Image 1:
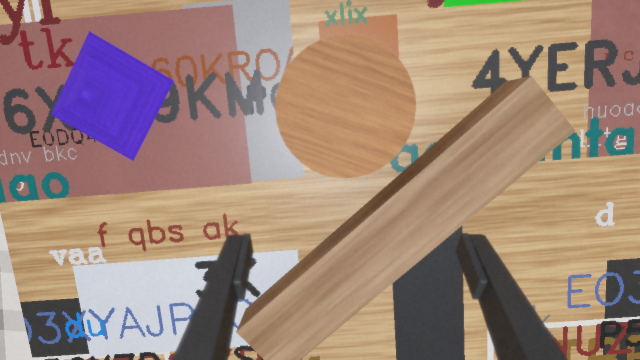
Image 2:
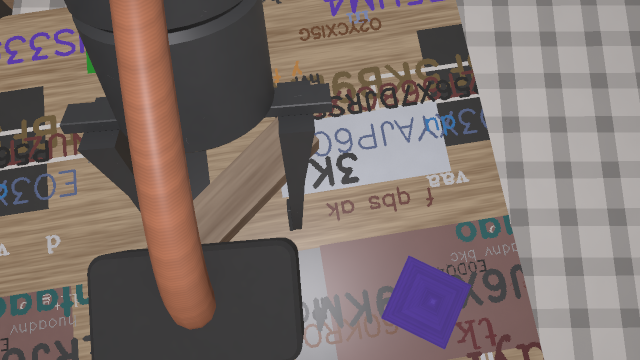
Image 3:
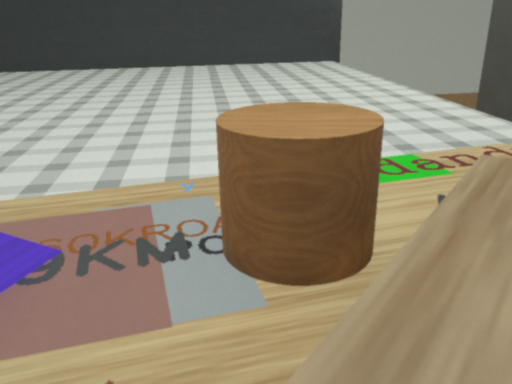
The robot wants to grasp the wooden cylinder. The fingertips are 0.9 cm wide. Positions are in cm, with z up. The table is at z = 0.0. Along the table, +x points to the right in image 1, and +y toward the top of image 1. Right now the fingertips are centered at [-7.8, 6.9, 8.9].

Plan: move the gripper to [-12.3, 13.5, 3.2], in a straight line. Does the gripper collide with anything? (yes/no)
yes

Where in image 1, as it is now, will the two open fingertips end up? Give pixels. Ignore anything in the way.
[169, 57] and [317, 56]
